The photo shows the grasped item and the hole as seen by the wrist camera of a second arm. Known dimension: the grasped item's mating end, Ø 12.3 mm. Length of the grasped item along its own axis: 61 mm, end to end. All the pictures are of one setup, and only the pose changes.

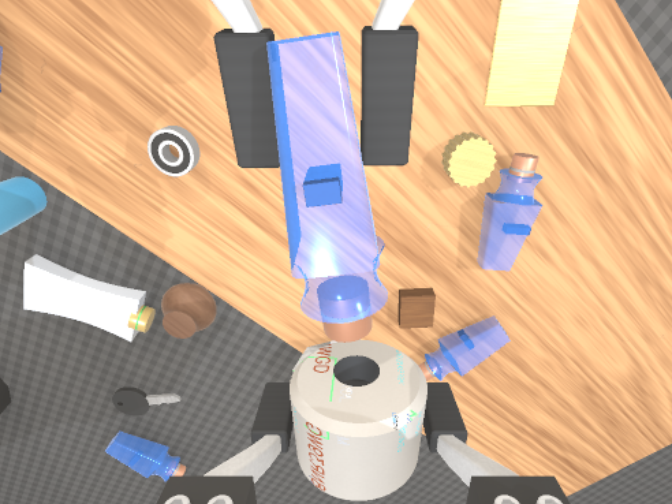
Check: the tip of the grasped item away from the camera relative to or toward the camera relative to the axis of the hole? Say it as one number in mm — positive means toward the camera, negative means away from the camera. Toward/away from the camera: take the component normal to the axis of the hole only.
-2
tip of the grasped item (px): (348, 328)
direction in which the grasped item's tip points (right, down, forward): [0.12, 0.82, 0.55]

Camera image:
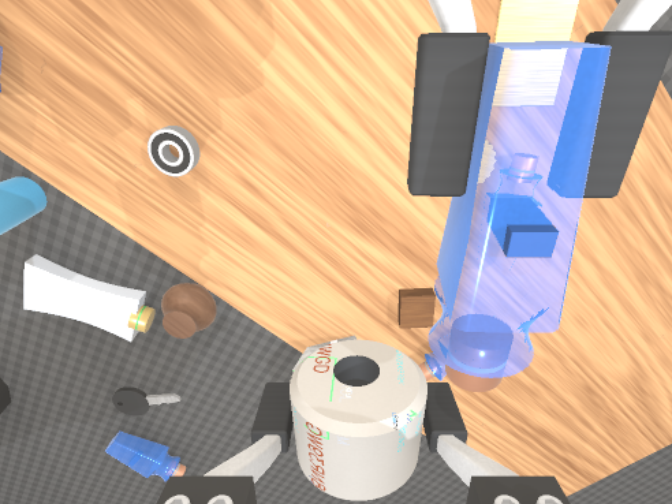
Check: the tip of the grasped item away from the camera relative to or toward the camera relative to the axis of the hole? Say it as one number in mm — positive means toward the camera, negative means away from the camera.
9
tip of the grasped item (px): (473, 373)
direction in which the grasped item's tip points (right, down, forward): [0.03, 0.80, 0.60]

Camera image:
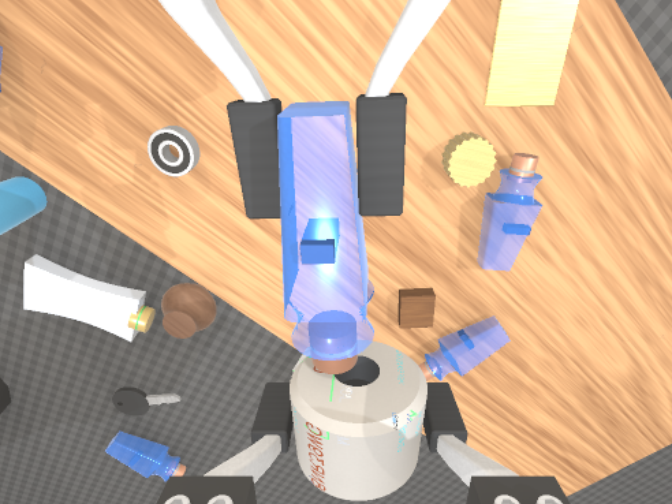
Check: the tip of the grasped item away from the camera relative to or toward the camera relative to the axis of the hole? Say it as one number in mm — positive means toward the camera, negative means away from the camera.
-3
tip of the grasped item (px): (334, 359)
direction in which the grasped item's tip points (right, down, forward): [0.04, 0.81, 0.59]

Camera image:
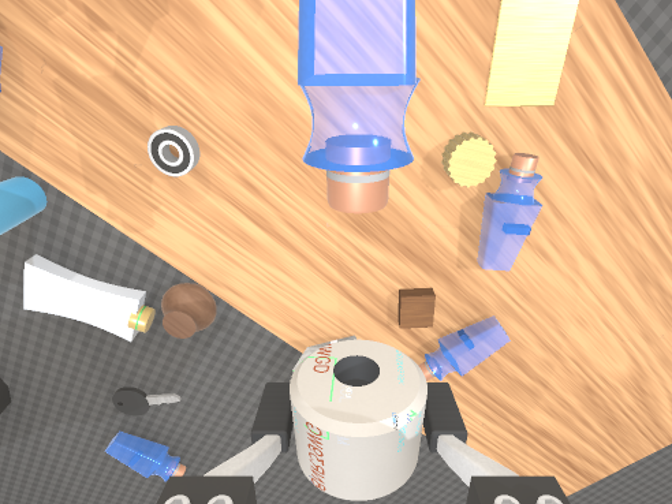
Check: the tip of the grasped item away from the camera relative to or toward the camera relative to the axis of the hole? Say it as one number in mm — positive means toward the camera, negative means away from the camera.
0
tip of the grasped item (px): (357, 203)
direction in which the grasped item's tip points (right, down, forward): [0.01, 0.82, 0.57]
